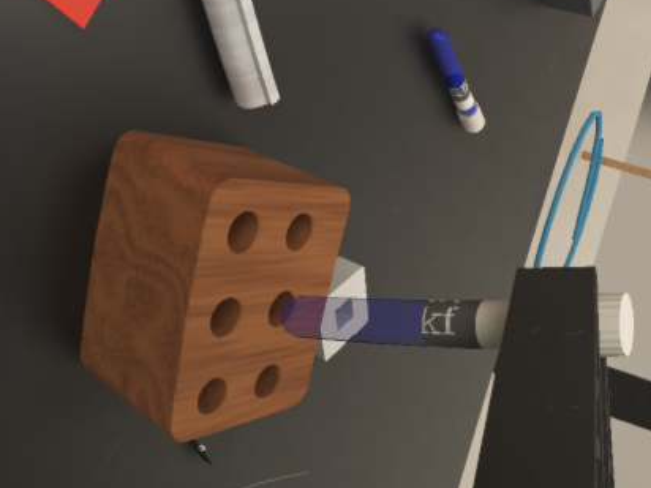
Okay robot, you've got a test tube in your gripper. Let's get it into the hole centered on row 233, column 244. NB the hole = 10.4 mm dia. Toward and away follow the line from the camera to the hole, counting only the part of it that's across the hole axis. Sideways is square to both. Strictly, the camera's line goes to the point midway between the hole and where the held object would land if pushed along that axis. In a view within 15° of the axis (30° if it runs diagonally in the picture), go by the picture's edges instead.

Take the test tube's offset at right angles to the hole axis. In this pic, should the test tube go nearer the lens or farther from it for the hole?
Farther
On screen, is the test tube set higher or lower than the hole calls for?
lower
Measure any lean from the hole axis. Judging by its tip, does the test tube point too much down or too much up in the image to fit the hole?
down
